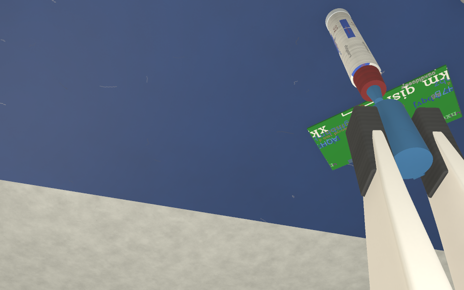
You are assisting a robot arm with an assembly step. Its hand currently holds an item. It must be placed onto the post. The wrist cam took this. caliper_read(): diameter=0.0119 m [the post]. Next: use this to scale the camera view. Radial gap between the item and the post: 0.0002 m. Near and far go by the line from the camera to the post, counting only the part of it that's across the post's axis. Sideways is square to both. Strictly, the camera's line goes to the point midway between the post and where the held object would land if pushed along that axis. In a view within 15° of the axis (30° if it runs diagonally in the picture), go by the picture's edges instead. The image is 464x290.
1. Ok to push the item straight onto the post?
Yes. It's lined up and straight, so slide it straight on.
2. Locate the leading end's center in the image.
[385, 113]
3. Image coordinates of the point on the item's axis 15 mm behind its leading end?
[397, 137]
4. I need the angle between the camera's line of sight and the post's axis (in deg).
37
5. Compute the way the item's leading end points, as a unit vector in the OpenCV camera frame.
[0.01, -0.63, 0.78]
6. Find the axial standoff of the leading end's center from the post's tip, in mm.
9.1
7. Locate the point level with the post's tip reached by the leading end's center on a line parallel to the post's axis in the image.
[379, 101]
